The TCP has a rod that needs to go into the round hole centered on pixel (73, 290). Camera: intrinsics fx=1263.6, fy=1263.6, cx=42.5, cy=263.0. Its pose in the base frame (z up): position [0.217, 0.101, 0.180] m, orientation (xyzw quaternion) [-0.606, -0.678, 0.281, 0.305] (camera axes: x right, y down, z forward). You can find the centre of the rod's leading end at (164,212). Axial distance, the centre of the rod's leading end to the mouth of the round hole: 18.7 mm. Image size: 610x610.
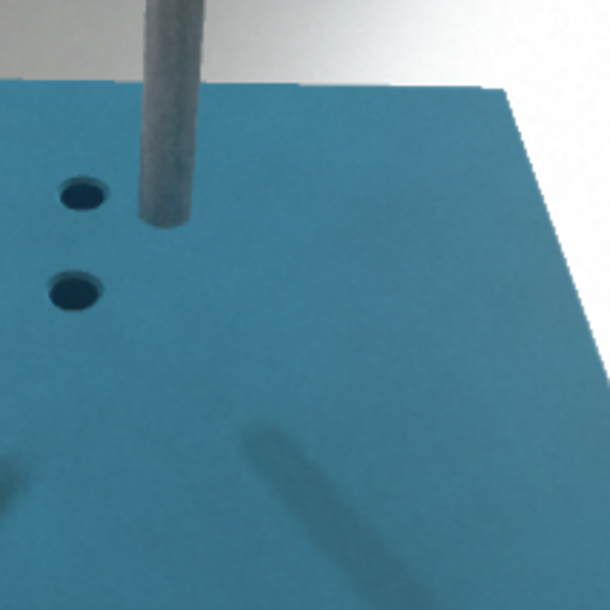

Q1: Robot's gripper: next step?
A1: Tilt the rod's back end 3° closer to the camera, pivoting on its tip. Move the rod 12.4 mm left and 5.5 mm farther from the camera. Then push it straight in.

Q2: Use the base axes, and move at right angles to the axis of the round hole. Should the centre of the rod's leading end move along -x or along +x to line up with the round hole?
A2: -x

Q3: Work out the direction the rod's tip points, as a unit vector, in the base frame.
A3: [0.05, 0.09, -0.99]

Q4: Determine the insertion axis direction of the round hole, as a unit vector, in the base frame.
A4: [0.00, 0.10, -0.99]

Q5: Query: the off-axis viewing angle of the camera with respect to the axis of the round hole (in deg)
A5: 48

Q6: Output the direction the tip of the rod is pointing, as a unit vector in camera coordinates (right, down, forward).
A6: [0.02, 0.79, 0.62]

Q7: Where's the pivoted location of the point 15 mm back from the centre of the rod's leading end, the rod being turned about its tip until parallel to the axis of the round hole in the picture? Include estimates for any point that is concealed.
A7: (168,117)
